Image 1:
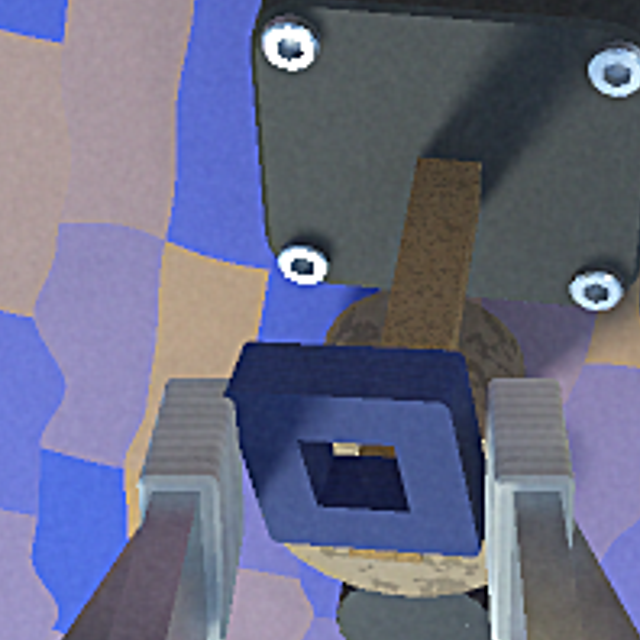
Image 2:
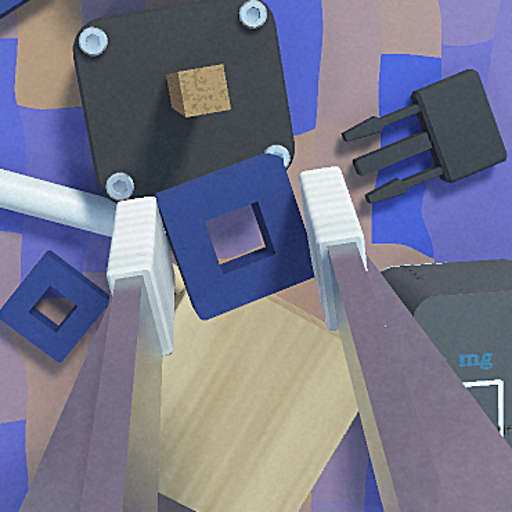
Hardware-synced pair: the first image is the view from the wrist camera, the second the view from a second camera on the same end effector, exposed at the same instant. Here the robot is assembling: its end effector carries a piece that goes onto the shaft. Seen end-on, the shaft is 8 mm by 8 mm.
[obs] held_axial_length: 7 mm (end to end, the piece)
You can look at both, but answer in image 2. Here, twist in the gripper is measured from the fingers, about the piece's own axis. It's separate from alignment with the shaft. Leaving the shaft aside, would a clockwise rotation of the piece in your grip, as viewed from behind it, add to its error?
No

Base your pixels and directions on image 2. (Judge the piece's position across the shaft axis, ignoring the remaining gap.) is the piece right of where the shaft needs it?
yes

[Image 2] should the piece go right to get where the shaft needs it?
no

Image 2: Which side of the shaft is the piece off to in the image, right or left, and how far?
Right, 4.2 mm

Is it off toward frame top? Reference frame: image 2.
No

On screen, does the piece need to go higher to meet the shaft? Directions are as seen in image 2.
Yes

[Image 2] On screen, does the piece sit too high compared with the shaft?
No

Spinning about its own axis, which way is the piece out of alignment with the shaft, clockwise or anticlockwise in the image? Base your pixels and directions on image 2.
It's out anticlockwise.

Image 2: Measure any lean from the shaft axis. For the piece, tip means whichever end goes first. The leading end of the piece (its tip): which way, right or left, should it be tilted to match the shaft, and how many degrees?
Right, 5°
